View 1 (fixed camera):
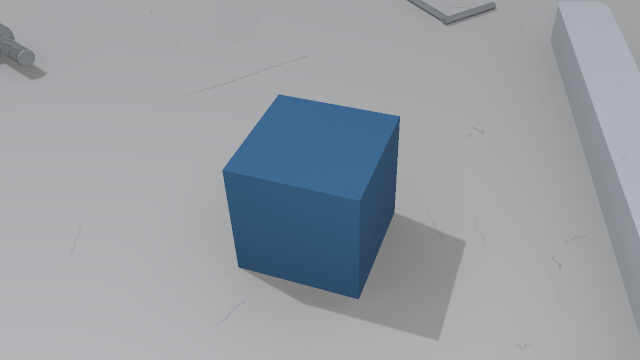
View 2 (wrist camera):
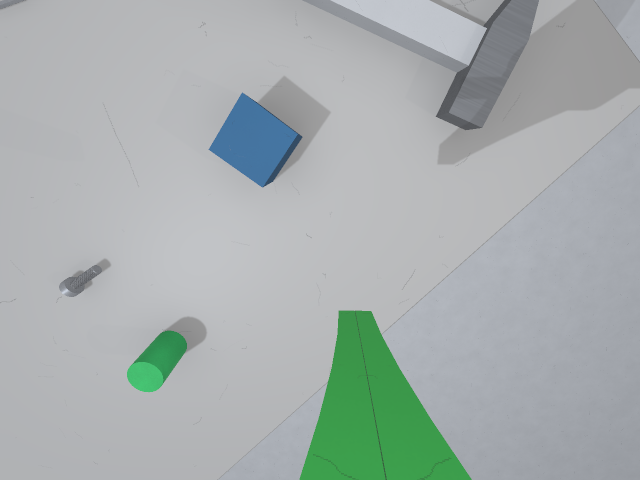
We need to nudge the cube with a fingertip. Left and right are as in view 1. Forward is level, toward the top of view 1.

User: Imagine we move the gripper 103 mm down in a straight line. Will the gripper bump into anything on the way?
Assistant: No.
